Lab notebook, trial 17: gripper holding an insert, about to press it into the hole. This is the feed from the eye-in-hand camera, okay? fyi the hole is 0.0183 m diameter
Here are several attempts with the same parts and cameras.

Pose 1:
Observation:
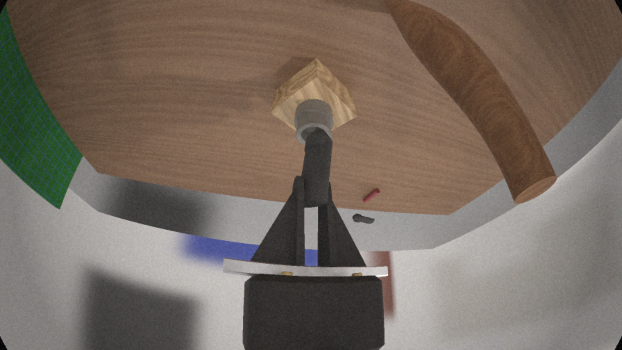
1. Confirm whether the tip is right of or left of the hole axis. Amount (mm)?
4.5 mm right
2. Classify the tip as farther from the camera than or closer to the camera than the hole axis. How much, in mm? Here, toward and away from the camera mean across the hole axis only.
10.8 mm closer
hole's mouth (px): (313, 136)
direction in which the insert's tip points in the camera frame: [0.12, -0.89, 0.44]

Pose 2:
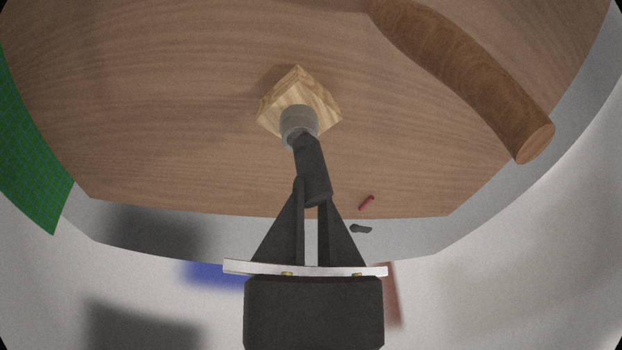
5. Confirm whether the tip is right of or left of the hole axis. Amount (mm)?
2.8 mm right
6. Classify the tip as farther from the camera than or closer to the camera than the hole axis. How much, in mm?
6.0 mm closer
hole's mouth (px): (299, 140)
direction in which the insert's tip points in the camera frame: [-0.17, -0.81, 0.57]

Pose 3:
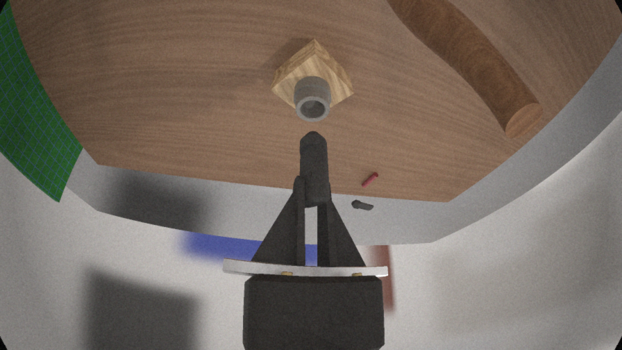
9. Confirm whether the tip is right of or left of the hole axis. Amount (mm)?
0.0 mm
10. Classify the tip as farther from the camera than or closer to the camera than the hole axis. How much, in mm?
0.0 mm
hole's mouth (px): (312, 110)
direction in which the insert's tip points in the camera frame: [0.00, -0.86, 0.52]

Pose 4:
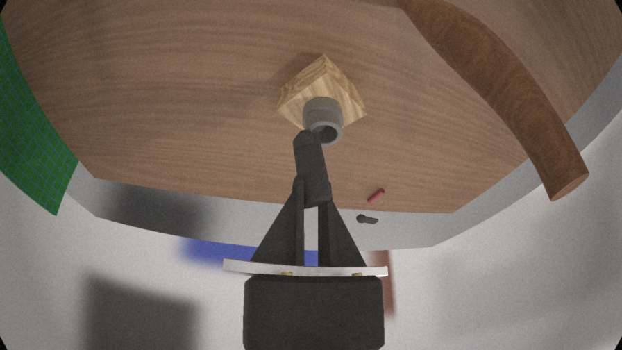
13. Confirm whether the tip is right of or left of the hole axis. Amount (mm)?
13.0 mm left
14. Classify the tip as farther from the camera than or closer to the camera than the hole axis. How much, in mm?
4.2 mm closer
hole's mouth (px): (323, 135)
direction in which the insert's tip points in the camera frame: [-0.15, -0.87, 0.47]

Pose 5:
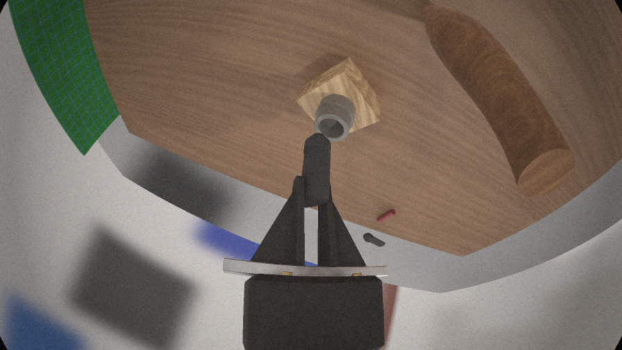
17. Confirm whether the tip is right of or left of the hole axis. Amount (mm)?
6.4 mm left
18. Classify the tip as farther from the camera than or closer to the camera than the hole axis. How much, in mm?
0.4 mm closer
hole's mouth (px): (330, 129)
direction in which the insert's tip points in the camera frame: [0.08, -0.83, 0.55]

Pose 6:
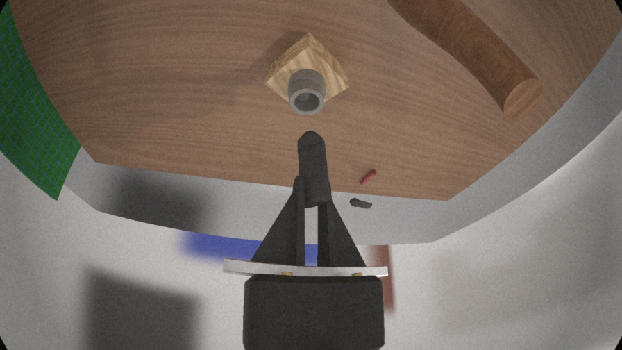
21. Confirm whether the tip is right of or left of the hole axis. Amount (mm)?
2.6 mm right
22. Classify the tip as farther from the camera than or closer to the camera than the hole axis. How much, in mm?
4.9 mm farther
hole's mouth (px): (306, 102)
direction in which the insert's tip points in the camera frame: [-0.05, -0.86, 0.50]

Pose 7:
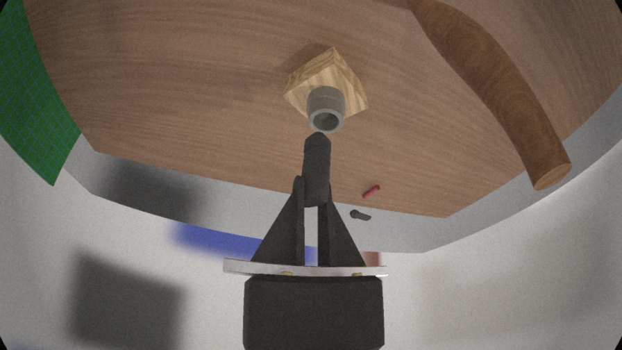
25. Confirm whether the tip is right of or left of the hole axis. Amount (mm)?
4.7 mm left
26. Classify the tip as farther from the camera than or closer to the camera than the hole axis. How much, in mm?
0.5 mm closer
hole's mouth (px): (325, 122)
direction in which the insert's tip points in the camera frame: [0.09, -0.85, 0.52]

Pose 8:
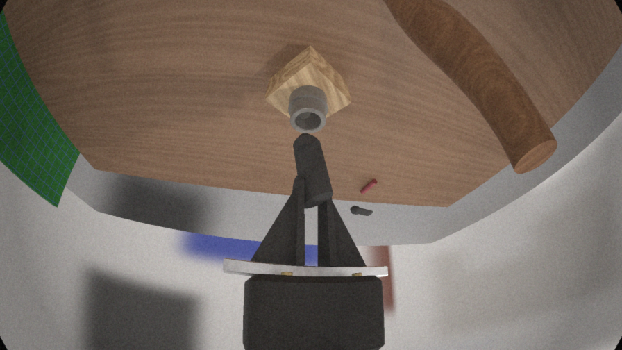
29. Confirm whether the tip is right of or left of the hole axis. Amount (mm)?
2.2 mm left
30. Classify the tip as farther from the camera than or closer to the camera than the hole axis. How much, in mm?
1.2 mm farther
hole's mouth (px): (308, 121)
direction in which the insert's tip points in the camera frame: [-0.16, -0.81, 0.57]
